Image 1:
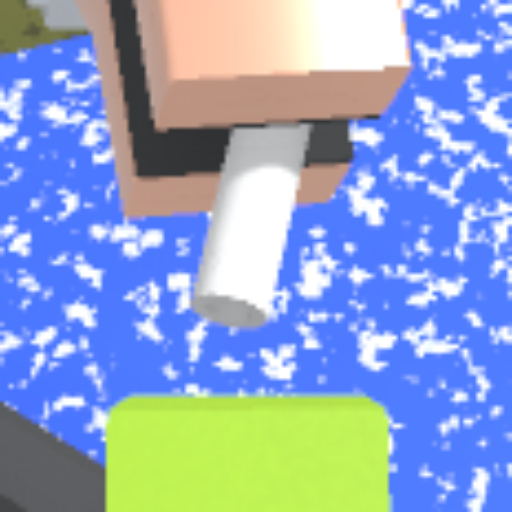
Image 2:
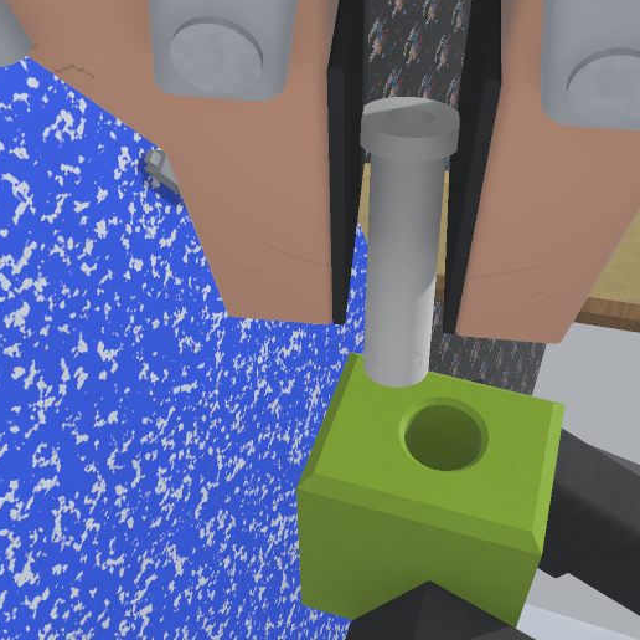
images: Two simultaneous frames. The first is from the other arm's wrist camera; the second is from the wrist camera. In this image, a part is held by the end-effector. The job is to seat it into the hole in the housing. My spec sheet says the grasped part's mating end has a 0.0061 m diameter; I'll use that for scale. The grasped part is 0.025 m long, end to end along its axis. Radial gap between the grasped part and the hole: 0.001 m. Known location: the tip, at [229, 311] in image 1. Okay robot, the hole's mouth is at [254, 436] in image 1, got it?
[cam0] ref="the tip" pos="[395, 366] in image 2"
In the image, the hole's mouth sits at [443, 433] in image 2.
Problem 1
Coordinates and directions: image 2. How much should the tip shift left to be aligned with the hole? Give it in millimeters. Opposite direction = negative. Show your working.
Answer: Tip at [395, 366], hole at [443, 433]
Gap along the axis ≈ 11.3 mm
Pushed straight in, it lands at [389, 435]
Its miss has a component of 53.1 px left
Scale that way ≈ 9.79 px/mm
Offset = 53.1 / 9.79 = 5.4 mm
=> -5.4
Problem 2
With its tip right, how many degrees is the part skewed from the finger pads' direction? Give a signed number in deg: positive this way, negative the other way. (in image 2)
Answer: +1
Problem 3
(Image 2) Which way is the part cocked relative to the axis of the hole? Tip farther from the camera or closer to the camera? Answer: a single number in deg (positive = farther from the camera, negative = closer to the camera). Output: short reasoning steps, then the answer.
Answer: If it were straight, the part would be seen about 39° from end-on
It's seen about 51° from end-on
Its rear end leans 51 - 39 = 12° farther from the camera, so its tip points closer to the camera
=> -12
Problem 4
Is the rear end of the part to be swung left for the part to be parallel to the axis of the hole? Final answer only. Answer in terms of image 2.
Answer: No
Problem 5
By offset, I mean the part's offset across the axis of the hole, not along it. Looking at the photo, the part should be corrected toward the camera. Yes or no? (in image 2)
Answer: No
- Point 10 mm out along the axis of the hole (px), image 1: [254, 304]
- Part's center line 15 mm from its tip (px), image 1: [268, 141]
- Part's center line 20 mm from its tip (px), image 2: [407, 172]
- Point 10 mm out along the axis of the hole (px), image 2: [453, 372]
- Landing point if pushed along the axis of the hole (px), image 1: [229, 455]
